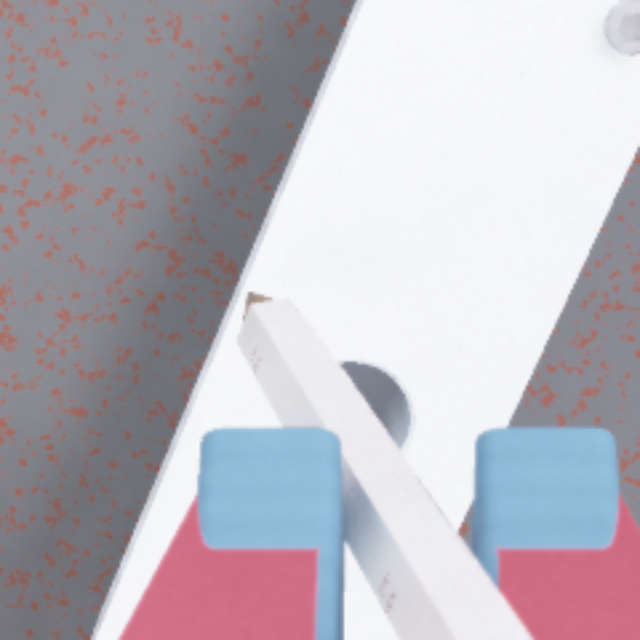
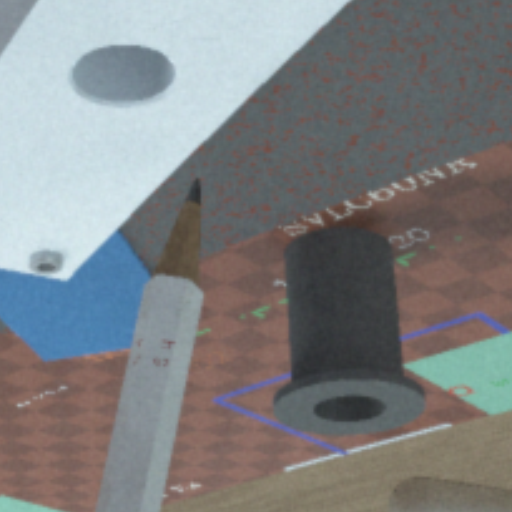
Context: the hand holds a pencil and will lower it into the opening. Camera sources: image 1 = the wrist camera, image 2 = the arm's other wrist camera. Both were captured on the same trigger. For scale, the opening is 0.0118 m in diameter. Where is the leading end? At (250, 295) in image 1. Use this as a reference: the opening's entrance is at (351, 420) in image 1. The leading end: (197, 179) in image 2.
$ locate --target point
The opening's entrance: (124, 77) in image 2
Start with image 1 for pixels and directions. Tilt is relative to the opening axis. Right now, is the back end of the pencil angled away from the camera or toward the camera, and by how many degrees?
Toward the camera, 3 degrees

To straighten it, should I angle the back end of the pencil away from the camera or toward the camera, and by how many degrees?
Away from the camera, 3 degrees

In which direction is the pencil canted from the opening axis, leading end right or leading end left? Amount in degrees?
12 deg left

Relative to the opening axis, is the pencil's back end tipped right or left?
right

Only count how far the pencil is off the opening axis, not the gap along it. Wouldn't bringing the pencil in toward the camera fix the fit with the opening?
No
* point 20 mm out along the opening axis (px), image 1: (345, 485)
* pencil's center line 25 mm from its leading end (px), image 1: (291, 361)
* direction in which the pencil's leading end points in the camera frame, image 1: [-0.21, -0.31, 0.93]
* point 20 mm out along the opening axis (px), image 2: (126, 224)
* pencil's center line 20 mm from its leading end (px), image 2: (167, 321)
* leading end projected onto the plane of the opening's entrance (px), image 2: (195, 142)
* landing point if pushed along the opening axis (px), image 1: (254, 281)
